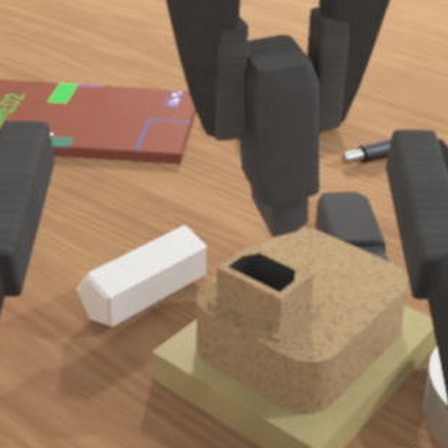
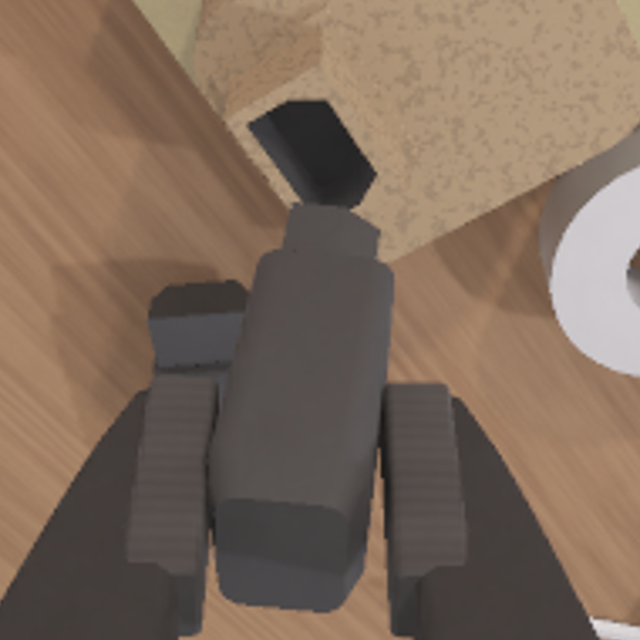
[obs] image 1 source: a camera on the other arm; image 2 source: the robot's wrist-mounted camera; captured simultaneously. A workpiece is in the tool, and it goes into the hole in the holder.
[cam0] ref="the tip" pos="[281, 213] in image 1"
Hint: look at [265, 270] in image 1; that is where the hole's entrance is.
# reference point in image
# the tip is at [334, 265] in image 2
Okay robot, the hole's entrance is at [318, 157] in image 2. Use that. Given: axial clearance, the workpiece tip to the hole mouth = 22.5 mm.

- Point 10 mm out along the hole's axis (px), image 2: [317, 191]
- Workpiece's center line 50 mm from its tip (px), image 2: [283, 545]
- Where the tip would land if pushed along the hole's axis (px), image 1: [277, 276]
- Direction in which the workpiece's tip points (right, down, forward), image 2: [0.07, -0.70, 0.71]
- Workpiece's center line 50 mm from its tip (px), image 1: [275, 58]
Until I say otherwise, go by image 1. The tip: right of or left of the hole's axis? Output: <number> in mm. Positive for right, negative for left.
3.7
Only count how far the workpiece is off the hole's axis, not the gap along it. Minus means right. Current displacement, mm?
-3.7 mm
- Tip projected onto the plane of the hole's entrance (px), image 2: [333, 183]
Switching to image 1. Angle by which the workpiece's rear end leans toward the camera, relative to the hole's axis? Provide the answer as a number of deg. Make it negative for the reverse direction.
7
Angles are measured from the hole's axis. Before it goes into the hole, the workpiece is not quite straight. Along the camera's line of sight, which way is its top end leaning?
Toward the camera
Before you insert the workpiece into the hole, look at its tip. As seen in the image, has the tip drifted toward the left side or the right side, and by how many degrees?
The right side, 5 degrees
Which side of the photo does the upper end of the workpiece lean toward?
The left.
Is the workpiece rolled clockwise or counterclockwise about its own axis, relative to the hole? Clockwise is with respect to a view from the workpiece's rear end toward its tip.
Clockwise
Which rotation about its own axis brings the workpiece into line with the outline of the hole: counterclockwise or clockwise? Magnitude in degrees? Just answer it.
Counterclockwise, 34°
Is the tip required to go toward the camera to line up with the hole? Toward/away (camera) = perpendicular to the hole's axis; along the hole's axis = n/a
No
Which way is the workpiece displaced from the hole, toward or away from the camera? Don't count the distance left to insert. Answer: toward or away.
toward
